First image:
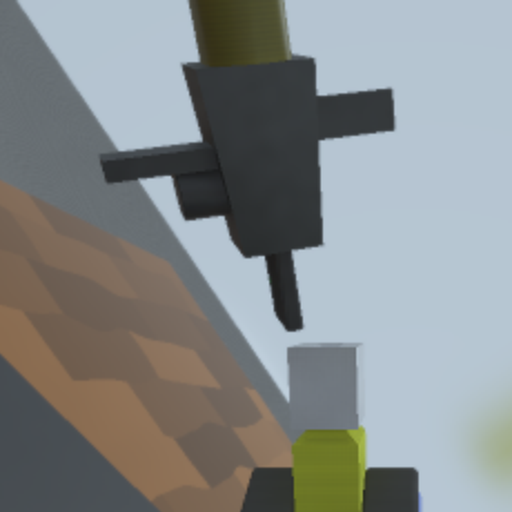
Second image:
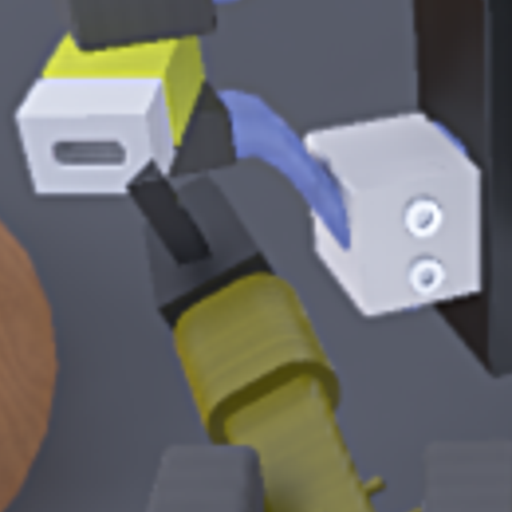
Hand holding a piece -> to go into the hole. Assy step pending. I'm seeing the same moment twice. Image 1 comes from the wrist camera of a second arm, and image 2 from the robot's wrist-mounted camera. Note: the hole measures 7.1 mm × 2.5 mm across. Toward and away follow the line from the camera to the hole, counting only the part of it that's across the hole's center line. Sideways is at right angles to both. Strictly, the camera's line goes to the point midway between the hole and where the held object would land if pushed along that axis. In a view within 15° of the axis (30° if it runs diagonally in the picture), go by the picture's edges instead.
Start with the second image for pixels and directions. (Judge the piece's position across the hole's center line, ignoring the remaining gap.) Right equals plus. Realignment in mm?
-9.5 mm
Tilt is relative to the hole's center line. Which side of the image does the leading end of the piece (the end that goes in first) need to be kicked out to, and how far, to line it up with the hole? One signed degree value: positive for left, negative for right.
-19°
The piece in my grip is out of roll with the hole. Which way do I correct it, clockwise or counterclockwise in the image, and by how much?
Clockwise, by 21°.
